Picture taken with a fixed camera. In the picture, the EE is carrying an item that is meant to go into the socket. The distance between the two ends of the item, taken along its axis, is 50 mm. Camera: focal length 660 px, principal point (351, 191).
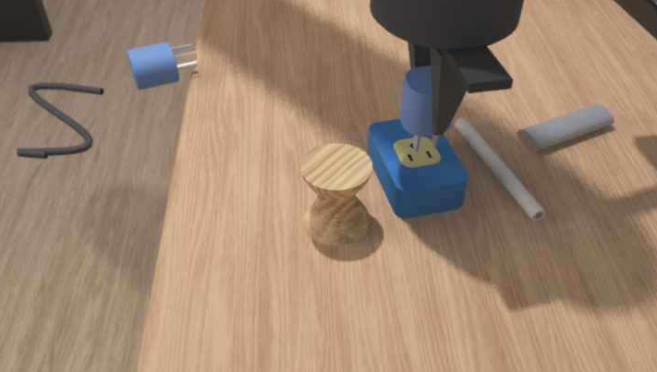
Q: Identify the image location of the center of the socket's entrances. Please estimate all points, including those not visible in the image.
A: (416, 151)
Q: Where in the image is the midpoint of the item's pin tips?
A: (422, 142)
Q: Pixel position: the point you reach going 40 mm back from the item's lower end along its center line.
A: (429, 93)
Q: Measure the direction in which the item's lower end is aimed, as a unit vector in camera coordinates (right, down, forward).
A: [-0.03, 0.68, 0.74]
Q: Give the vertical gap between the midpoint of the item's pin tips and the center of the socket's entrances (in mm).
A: 8.7 mm
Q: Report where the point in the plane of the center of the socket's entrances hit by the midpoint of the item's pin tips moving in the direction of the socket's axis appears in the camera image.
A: (421, 152)
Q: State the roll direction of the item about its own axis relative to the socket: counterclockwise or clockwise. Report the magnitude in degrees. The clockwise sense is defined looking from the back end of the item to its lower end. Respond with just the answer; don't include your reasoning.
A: clockwise, 1°
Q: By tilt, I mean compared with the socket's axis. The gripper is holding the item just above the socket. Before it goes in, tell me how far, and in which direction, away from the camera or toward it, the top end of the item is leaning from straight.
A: 5 degrees, toward the camera
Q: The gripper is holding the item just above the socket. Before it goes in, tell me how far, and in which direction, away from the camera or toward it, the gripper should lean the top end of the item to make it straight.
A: 5 degrees, away from the camera
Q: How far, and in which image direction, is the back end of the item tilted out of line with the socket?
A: 2° to the right
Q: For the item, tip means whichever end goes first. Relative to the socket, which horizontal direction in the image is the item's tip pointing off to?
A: Left
